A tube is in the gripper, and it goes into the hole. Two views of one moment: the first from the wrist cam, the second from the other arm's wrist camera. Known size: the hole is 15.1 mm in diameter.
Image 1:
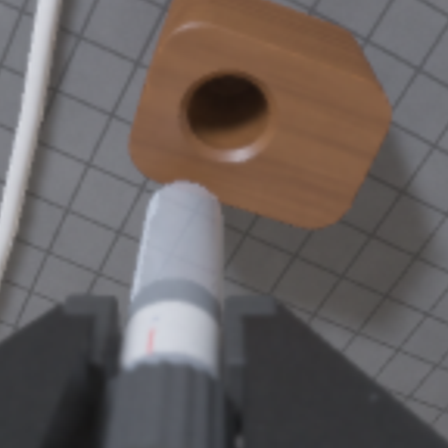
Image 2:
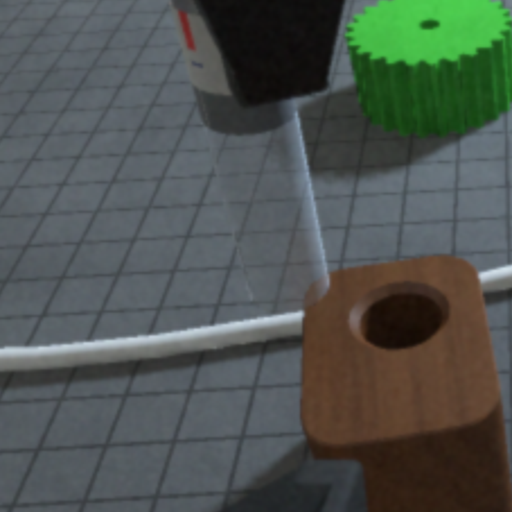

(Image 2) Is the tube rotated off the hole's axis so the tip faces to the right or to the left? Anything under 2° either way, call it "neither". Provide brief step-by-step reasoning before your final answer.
Tip at (290, 291)
30 mm back along its center line: (254, 134)
If it were straight, that would be at (239, 138)
The difference has a component of 15.0 px to the right
At about 6.92 px/mm, that's 15.0 / 6.92 = 2.2 mm
Its back end leans asin(2.2 / 30) = 4° that way, so its tip points to the left
Final answer: Left
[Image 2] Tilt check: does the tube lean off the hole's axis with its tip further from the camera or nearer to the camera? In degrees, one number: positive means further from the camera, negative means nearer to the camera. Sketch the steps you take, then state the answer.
If it were straight, the tube would be seen about 52° from end-on
It's seen about 52° from end-on
Its back end leans 52 - 52 = 0°
Final answer: 0
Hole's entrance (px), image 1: (228, 117)
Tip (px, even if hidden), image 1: (184, 213)
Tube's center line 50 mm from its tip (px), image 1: (169, 391)
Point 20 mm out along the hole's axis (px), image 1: (229, 167)
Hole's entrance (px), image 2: (399, 314)
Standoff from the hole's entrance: 7.1 mm
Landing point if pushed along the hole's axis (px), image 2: (300, 321)
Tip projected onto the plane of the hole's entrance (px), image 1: (186, 194)
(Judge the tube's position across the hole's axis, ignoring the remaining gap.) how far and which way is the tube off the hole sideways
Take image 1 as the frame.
7.1 mm left
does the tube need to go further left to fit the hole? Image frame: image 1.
no
